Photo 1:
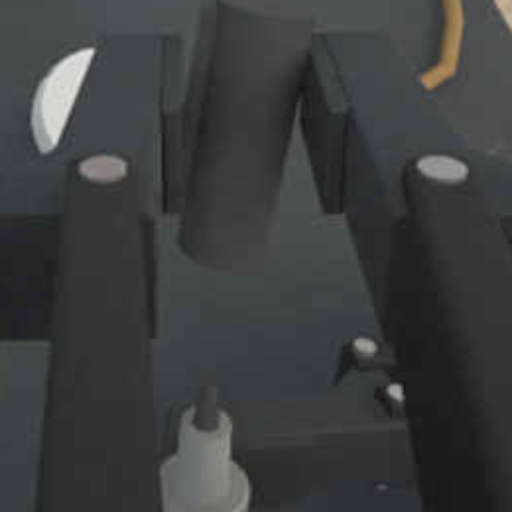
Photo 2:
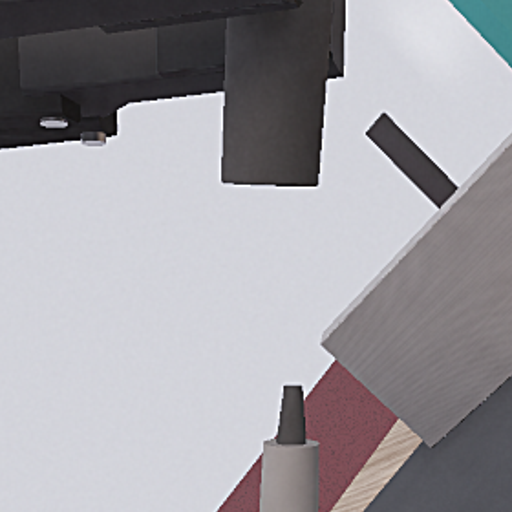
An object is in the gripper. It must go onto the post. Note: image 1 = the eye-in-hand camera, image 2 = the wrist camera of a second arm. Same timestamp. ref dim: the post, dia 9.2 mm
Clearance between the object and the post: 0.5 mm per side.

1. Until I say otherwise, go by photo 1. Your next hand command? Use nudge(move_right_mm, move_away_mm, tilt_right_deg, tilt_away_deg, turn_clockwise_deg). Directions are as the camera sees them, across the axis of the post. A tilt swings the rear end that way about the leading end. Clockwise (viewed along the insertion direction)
nudge(-0.4, 4.3, -6, -4, 0)
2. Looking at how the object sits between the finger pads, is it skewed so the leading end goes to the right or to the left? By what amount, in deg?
Left, 10°
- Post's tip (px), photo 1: (209, 380)
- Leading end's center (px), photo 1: (221, 249)
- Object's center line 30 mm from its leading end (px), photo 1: (257, 59)
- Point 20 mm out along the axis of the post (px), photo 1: (216, 275)
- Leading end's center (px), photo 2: (269, 184)
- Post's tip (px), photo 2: (293, 385)
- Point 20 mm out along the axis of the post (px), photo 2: (298, 241)
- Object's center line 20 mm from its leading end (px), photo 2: (279, 17)
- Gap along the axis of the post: 27 mm
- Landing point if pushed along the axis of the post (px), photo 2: (264, 384)
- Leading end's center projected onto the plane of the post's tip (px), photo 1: (210, 399)
